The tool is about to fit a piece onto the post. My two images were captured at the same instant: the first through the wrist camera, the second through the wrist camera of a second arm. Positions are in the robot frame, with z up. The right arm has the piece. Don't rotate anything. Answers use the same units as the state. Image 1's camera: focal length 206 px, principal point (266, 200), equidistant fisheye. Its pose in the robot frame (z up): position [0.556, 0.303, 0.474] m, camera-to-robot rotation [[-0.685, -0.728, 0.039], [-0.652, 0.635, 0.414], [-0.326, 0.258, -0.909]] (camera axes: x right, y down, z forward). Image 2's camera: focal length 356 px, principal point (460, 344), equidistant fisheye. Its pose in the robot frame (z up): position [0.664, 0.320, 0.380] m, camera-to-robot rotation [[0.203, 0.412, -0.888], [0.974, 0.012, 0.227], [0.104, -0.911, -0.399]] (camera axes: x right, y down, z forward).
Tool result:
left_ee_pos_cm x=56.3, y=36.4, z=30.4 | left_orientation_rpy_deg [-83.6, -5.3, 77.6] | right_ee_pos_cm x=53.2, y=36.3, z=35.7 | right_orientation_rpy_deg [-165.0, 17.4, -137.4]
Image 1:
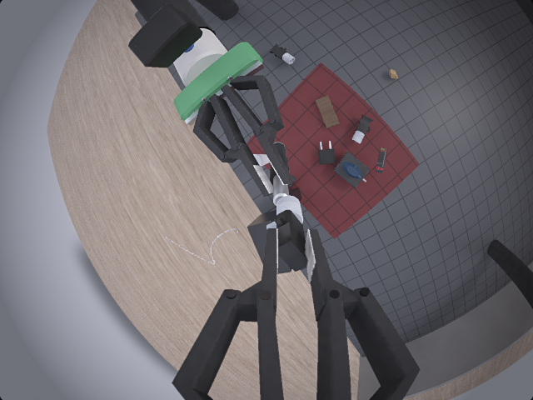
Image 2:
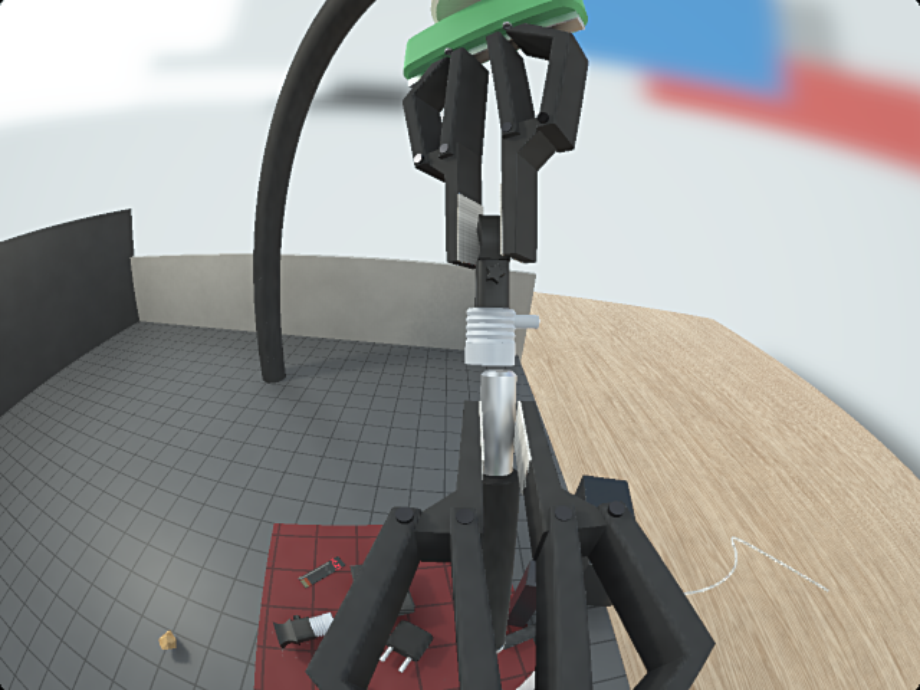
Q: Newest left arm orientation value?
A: [-83.6, -5.3, 77.6]
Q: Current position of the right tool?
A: x=53.2, y=36.3, z=35.7
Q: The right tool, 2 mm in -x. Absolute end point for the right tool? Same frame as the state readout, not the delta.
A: x=53.0, y=36.3, z=35.7
